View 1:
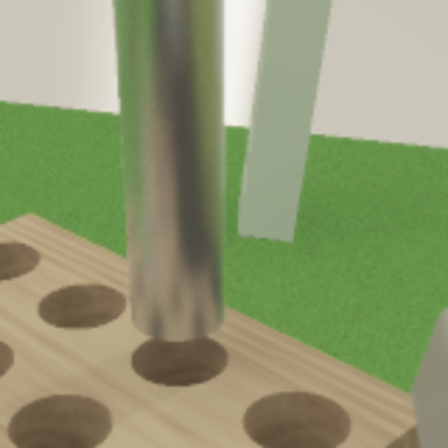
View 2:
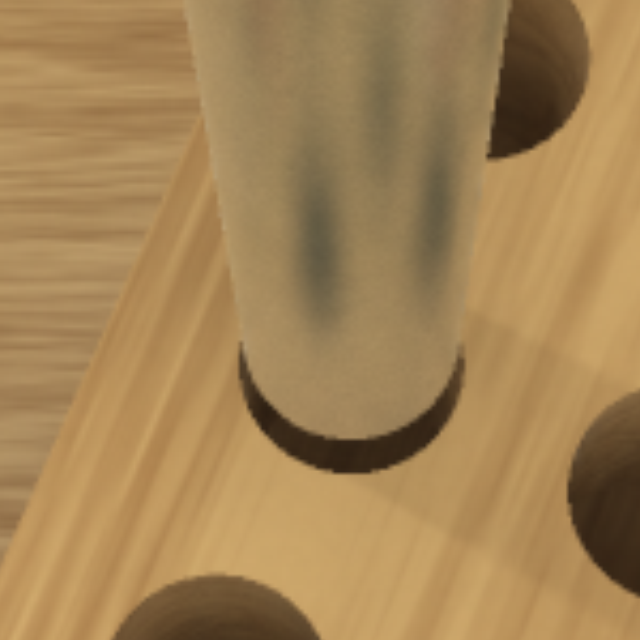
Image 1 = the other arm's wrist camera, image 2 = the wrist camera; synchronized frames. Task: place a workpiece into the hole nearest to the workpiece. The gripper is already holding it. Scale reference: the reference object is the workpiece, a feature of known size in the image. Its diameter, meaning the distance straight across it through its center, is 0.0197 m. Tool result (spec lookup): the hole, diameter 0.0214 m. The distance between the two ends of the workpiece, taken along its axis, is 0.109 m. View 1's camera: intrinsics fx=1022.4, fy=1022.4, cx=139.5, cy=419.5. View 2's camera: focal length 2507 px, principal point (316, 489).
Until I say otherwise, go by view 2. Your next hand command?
It's lined up and straight, so slide it straight in.
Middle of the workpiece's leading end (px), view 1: (178, 316)
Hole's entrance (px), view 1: (179, 358)
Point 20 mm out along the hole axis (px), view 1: (177, 277)
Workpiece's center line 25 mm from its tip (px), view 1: (175, 207)
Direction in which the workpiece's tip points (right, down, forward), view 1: [0.05, 0.80, 0.59]
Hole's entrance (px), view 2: (351, 364)
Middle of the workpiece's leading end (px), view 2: (351, 333)
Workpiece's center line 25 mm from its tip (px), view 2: (350, 250)
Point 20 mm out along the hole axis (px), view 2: (350, 304)
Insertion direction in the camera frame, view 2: [0.02, 0.21, 0.98]
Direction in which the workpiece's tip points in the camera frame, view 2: [0.02, 0.21, 0.98]
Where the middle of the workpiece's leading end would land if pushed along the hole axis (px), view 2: (351, 364)
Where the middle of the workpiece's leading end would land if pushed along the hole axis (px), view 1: (179, 358)
